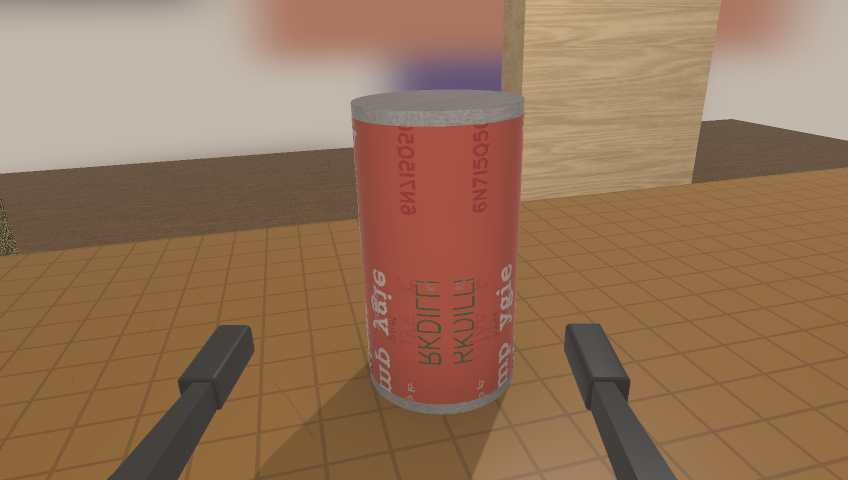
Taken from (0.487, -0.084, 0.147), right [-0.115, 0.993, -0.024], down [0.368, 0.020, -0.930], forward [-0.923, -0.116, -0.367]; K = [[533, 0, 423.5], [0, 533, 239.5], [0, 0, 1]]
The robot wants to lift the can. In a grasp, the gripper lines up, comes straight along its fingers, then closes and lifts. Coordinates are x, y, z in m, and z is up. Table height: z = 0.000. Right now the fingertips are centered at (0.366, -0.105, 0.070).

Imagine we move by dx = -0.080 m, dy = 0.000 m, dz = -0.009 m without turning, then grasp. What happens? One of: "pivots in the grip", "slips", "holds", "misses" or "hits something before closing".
holds
